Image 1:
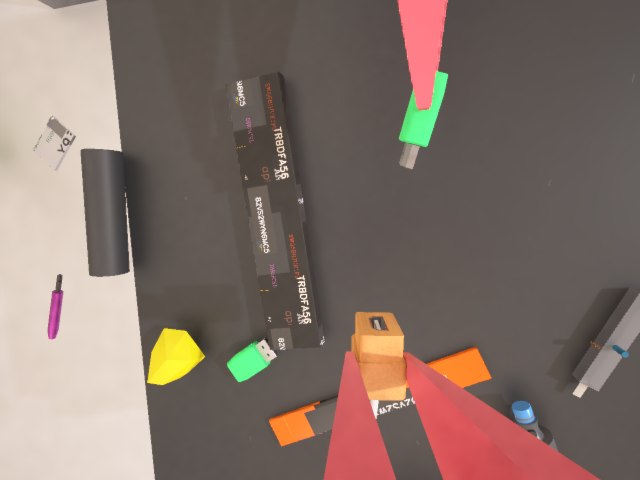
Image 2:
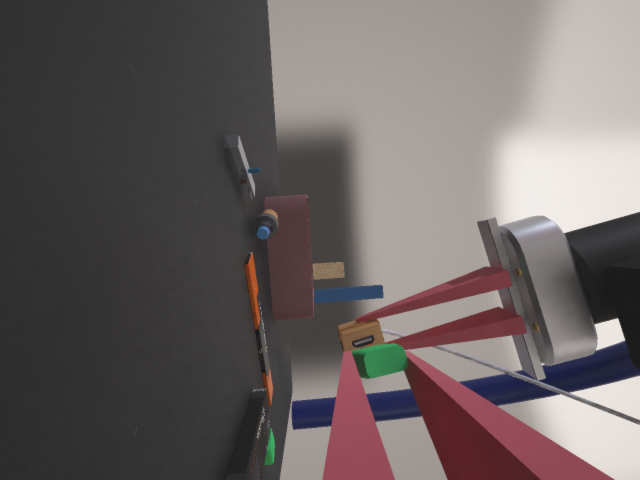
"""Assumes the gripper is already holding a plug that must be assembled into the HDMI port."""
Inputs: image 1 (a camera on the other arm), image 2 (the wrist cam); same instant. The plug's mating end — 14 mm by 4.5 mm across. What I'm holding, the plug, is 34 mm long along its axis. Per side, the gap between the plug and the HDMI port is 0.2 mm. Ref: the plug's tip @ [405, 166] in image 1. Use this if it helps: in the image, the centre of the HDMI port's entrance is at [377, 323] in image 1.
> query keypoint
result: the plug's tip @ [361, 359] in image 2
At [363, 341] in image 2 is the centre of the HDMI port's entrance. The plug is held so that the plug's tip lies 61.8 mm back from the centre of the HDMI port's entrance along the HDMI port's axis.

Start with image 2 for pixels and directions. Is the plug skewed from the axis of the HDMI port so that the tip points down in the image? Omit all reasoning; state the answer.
Yes
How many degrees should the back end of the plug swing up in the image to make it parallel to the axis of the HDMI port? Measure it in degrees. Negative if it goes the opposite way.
-15
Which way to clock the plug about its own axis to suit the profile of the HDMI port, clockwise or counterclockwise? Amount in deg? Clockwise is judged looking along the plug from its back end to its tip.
6° counterclockwise
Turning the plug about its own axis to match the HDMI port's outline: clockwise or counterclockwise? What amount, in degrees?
6° counterclockwise
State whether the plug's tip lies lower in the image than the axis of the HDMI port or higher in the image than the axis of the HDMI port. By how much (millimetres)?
8 mm higher
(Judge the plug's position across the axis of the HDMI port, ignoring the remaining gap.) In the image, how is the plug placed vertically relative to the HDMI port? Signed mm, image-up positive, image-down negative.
+8 mm
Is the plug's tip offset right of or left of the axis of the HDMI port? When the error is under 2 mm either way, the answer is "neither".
Left
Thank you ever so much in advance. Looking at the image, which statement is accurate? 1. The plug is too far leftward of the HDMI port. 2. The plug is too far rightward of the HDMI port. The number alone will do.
1
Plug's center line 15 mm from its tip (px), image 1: [417, 127]
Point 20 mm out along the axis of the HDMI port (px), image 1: [379, 273]
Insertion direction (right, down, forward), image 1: [-0.02, 0.99, 0.11]
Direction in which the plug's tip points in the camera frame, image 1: [-0.23, 0.92, 0.33]
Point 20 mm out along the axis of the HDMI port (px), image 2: [367, 350]
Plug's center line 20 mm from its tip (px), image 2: [374, 360]
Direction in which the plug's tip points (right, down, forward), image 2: [-0.18, 0.32, 0.93]
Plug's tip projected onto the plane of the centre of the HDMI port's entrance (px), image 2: [349, 329]
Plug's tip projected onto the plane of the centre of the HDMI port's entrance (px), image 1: [399, 317]
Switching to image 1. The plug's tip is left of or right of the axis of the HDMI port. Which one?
Right
